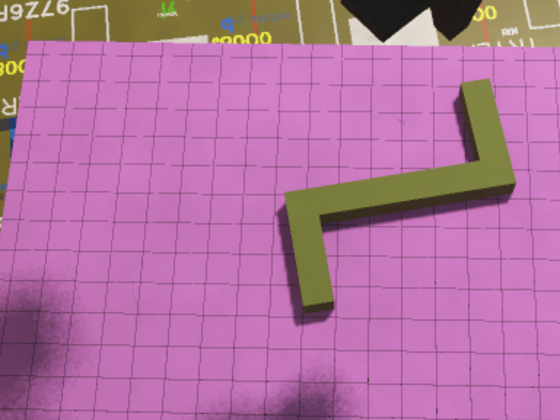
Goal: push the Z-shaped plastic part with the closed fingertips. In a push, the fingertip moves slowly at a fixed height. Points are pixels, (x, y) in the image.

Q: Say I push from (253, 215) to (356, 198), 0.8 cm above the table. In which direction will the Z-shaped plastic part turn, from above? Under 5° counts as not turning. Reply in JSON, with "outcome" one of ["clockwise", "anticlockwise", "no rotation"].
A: {"outcome": "no rotation"}
